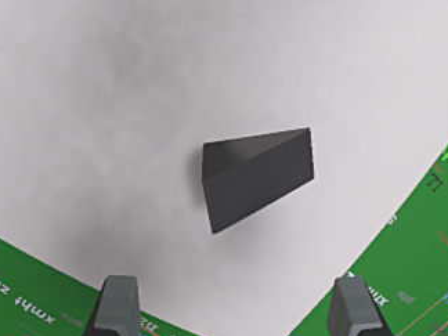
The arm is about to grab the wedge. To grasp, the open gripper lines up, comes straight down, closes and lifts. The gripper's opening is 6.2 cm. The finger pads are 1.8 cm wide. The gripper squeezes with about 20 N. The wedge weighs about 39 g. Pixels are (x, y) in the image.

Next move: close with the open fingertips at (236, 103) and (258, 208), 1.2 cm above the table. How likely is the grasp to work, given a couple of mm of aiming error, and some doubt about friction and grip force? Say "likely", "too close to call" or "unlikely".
likely
